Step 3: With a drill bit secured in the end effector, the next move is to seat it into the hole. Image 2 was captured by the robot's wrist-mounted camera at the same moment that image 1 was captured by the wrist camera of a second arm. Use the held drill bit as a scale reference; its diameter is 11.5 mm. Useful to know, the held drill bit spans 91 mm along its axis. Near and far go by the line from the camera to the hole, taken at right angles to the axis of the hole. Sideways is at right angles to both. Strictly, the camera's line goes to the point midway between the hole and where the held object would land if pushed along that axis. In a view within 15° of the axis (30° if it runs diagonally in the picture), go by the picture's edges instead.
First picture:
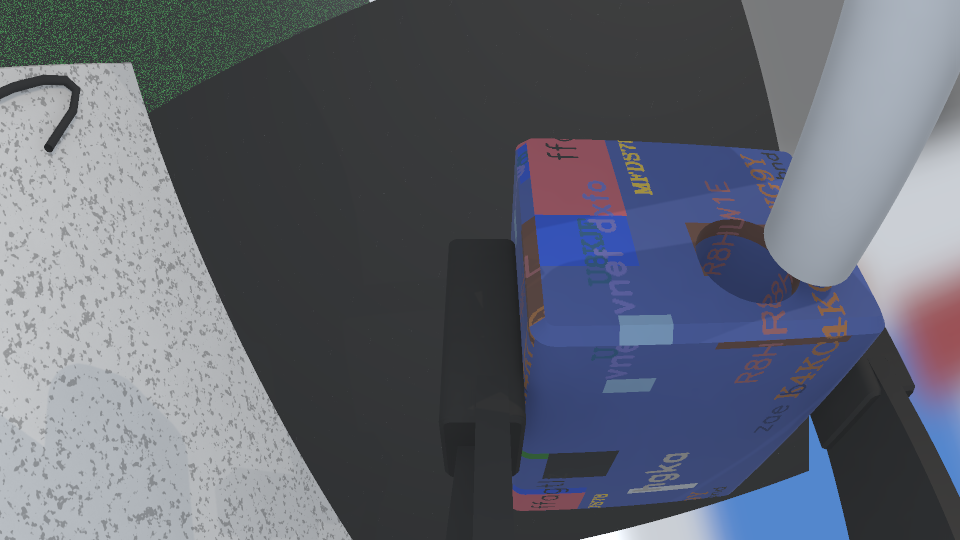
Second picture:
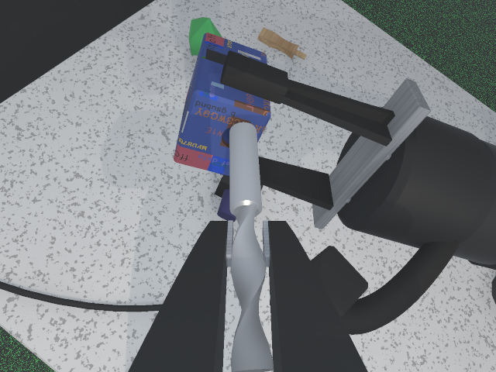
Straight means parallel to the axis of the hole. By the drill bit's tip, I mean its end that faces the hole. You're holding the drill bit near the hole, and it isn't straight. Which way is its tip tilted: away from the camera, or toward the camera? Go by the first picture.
away
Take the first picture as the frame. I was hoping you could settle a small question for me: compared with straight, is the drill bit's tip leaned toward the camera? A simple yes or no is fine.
No
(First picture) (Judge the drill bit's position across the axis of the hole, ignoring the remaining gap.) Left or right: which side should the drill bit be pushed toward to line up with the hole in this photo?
left
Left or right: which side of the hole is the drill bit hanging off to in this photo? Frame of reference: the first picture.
right
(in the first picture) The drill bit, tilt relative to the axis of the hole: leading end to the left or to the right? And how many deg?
0.6 degrees right
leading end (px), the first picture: (806, 251)
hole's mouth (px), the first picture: (749, 258)
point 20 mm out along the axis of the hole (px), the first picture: (814, 105)
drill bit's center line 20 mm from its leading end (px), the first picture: (874, 107)
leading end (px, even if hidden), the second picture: (243, 130)
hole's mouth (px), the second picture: (236, 138)
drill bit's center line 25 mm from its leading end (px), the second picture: (244, 176)
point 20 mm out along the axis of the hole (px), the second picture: (235, 170)
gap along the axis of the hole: 2.0 mm
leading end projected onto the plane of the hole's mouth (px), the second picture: (243, 127)
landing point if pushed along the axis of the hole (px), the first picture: (799, 263)
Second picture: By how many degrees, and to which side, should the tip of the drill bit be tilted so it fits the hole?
2.3° to the right
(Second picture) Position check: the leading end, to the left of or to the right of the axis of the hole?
right
